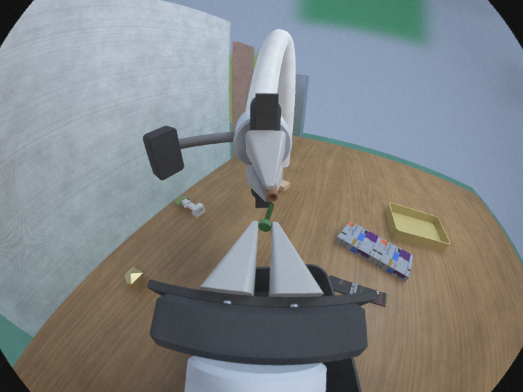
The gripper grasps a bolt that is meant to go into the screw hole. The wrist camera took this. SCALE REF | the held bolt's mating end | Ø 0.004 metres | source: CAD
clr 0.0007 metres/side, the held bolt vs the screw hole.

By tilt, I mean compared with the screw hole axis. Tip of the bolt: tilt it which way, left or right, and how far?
17° to the left

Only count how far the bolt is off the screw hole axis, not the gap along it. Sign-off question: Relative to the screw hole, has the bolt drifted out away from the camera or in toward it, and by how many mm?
Out away from the camera, 6.1 mm

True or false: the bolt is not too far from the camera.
False
